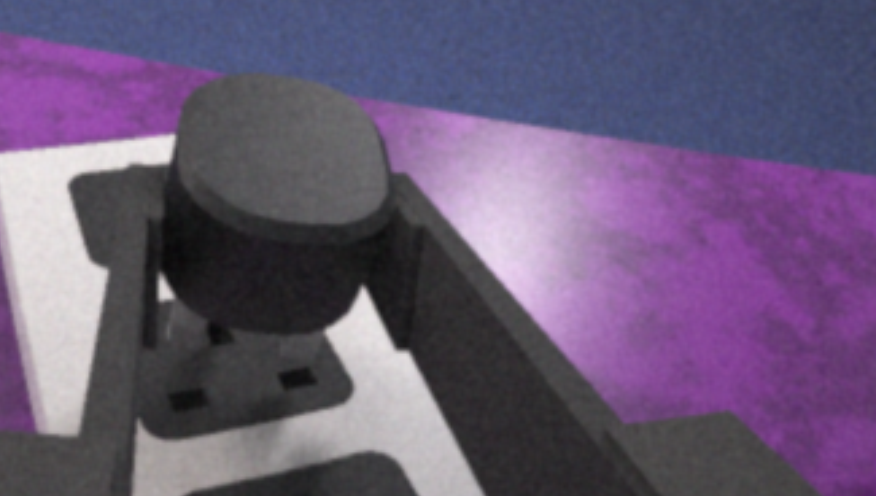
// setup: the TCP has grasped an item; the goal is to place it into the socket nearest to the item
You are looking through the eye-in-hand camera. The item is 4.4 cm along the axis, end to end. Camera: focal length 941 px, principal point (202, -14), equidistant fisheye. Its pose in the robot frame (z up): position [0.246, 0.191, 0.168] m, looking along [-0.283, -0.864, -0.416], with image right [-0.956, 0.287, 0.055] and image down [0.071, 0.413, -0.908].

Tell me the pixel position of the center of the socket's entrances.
(228, 355)
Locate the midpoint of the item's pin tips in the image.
(238, 310)
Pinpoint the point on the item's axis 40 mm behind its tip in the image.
(284, 160)
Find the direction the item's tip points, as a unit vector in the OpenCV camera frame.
[-0.17, 0.85, 0.49]
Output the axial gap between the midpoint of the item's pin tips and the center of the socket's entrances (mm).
8 mm
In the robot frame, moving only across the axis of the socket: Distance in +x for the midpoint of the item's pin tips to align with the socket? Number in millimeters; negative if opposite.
3
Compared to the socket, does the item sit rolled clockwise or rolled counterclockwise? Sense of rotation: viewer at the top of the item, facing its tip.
Clockwise
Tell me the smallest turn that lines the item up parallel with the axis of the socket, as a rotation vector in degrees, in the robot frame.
[7, 5, 0]
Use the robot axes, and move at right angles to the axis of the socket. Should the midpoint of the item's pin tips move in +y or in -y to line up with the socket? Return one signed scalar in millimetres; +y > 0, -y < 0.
4
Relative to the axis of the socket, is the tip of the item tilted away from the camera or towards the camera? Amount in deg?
Away, 4.6°
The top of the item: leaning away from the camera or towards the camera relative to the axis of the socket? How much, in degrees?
Towards, 4.6°
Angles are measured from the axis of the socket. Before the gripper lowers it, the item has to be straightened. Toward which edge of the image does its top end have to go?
Left
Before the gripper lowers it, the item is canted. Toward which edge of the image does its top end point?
Right
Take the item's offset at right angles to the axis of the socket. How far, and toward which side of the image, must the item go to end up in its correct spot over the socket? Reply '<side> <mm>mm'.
left 1mm
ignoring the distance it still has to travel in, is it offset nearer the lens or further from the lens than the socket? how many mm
further from the lens, 5 mm
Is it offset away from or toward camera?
Away
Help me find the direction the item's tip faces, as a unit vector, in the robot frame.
[0.09, -0.12, -0.99]
